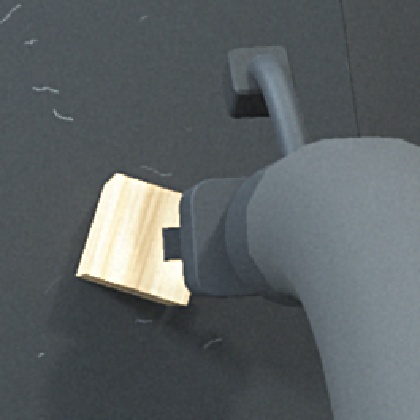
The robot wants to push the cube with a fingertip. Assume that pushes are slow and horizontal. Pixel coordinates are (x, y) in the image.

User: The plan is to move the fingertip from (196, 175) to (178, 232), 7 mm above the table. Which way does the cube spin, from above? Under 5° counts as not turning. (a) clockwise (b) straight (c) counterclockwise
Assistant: a
